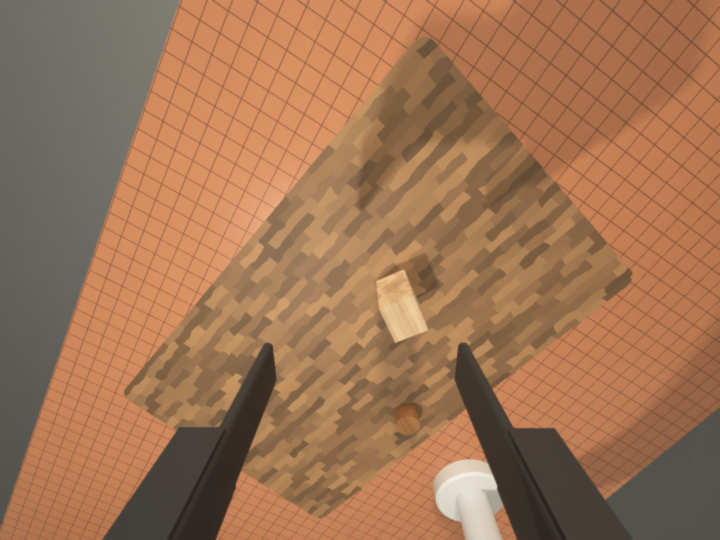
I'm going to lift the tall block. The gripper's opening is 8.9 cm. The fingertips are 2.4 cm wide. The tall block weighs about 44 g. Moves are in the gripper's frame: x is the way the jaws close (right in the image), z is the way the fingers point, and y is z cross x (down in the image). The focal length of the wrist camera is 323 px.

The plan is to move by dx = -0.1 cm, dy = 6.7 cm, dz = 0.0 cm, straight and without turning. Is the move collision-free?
Yes

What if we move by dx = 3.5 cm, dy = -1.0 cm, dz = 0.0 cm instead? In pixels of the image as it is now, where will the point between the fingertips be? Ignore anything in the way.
(438, 344)

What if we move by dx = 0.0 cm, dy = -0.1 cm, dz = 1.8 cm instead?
(365, 341)

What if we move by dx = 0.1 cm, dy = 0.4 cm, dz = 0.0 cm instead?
(366, 368)

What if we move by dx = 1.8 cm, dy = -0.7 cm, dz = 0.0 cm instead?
(401, 350)

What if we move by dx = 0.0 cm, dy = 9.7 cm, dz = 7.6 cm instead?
(365, 406)

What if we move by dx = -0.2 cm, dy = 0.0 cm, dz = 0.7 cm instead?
(361, 354)

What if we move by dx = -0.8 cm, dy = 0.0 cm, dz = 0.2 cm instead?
(349, 360)

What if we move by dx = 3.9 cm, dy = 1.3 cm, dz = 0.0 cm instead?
(443, 384)
